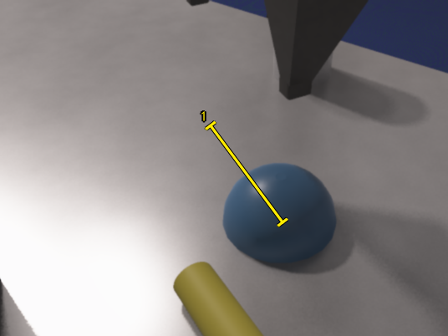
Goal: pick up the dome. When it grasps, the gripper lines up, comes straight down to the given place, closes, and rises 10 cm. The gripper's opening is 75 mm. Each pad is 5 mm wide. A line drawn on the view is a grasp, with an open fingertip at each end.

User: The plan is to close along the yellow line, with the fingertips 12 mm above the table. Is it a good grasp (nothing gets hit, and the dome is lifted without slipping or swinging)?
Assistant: No
